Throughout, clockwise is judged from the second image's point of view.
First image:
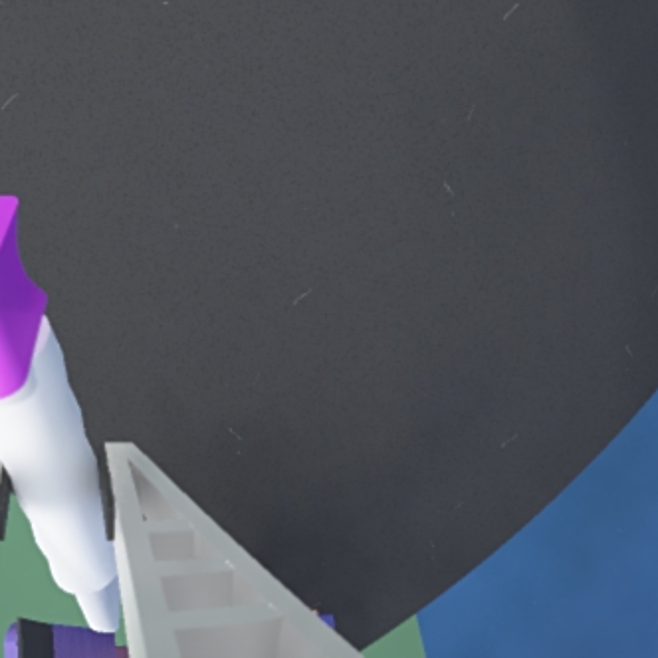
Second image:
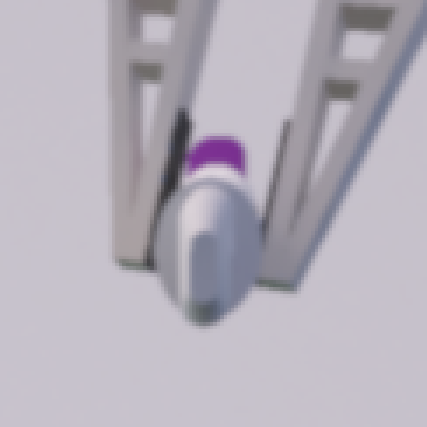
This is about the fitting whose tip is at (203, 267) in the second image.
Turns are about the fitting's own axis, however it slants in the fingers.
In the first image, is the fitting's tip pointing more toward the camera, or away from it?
away
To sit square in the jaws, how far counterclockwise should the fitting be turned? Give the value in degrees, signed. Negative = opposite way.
-7
